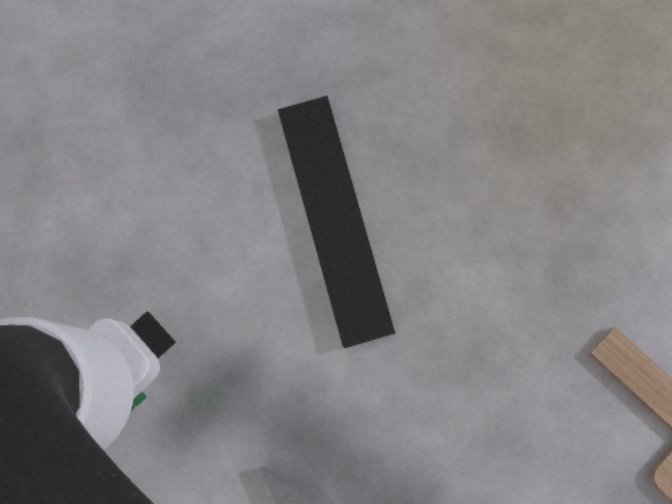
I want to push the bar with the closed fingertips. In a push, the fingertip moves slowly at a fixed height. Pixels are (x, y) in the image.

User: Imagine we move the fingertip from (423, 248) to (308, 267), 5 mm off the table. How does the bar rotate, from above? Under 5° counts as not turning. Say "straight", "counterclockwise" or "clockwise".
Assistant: clockwise
